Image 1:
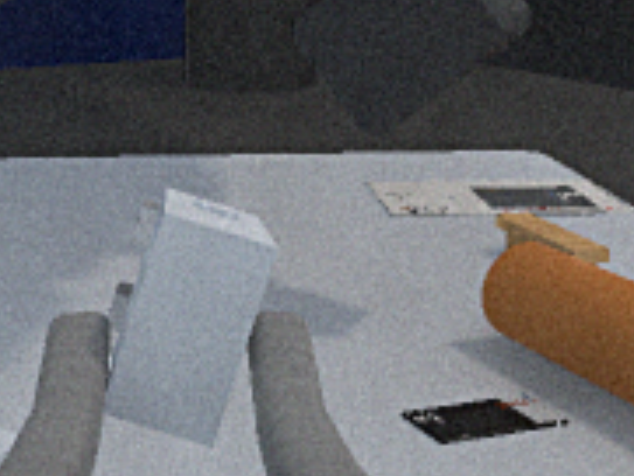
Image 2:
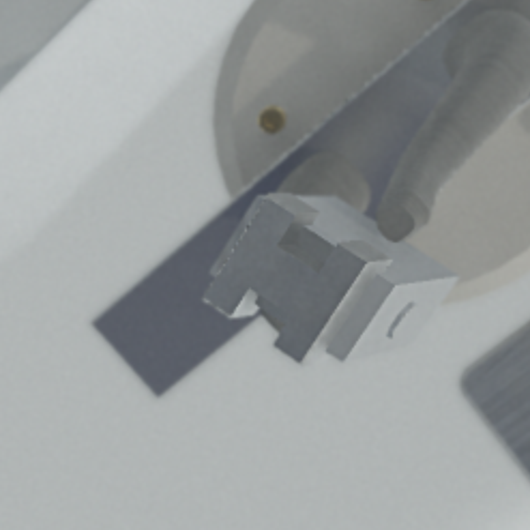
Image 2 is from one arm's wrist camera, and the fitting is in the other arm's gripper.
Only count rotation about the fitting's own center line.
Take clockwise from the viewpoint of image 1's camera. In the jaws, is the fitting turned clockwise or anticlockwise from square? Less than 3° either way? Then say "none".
clockwise

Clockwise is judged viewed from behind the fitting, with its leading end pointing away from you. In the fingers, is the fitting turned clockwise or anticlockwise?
clockwise

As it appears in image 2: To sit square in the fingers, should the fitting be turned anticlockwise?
no

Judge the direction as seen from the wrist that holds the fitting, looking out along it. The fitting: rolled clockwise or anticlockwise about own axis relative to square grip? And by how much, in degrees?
clockwise, 18.1°
